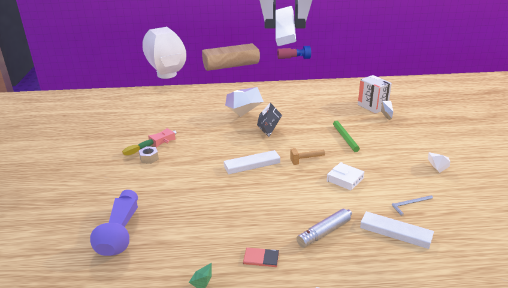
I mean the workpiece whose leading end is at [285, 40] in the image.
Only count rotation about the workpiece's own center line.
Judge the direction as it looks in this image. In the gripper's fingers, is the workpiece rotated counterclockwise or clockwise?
counterclockwise
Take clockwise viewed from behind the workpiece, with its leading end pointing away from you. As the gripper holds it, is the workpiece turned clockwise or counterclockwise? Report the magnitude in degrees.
clockwise, 15°
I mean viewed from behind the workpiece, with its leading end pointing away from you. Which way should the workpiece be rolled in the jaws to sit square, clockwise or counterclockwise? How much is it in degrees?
counterclockwise, 15°
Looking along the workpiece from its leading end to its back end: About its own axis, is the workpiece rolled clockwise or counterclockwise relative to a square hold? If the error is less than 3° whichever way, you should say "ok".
counterclockwise
